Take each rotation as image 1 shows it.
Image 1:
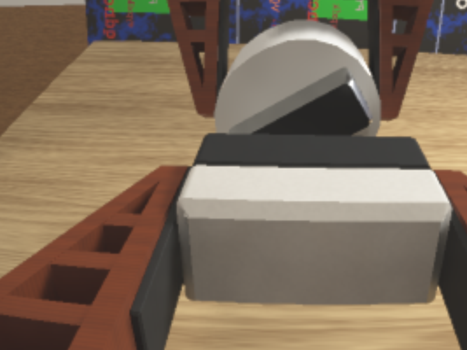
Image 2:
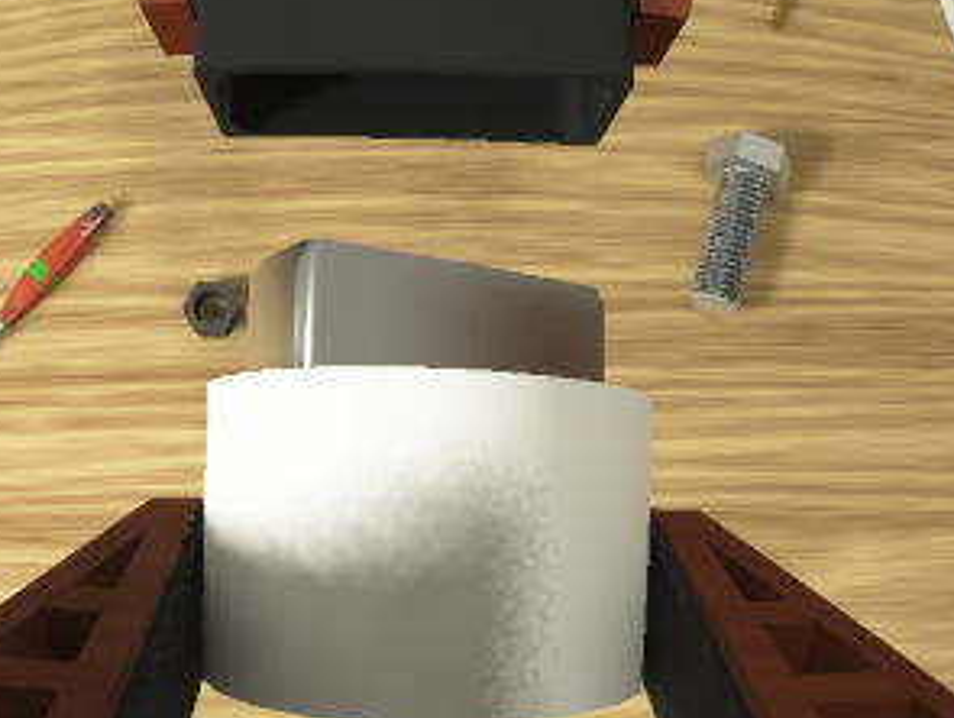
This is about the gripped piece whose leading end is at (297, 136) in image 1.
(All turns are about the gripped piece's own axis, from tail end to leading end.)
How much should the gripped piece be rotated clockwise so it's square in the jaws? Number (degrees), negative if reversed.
30.8
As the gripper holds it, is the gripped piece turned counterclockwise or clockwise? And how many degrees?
30.8 degrees counterclockwise
